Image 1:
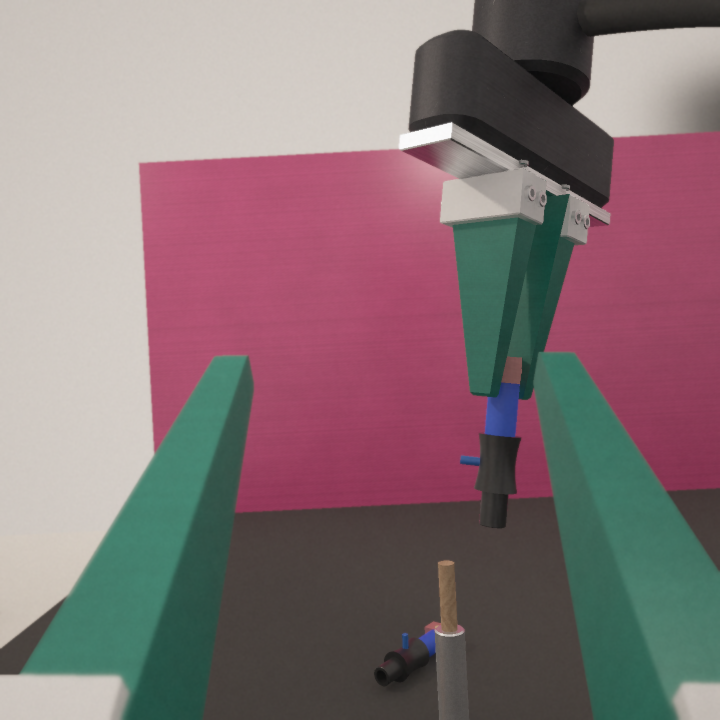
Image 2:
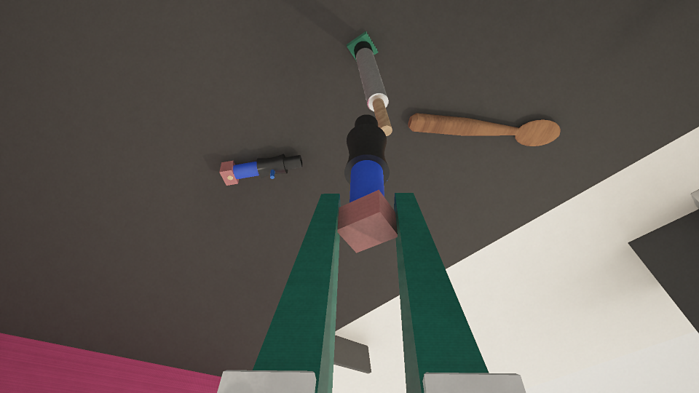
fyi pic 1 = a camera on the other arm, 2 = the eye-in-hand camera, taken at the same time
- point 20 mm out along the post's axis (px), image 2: [393, 155]
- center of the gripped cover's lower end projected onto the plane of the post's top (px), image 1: [494, 561]
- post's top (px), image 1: [446, 563]
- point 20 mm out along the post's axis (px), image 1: [443, 513]
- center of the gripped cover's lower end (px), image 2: [366, 124]

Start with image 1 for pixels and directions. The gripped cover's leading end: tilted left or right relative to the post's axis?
left

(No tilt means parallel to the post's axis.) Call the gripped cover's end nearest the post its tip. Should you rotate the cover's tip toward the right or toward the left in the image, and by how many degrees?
Toward the right, 8°
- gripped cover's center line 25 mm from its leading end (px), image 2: [366, 156]
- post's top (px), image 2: [385, 131]
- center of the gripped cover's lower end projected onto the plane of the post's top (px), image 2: [362, 107]

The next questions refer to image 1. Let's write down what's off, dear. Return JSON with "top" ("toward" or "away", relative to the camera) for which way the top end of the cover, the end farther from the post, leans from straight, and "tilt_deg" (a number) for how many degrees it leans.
{"top": "away", "tilt_deg": 3}
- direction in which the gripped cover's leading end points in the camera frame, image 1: [-0.09, 1.00, -0.03]
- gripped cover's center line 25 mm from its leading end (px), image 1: [497, 462]
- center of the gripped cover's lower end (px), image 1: [492, 525]

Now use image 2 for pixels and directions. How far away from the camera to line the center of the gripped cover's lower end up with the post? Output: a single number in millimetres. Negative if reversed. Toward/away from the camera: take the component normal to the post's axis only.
+17.3

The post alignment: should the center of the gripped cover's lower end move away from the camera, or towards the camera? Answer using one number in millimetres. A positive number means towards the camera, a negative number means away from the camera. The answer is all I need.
-17.3
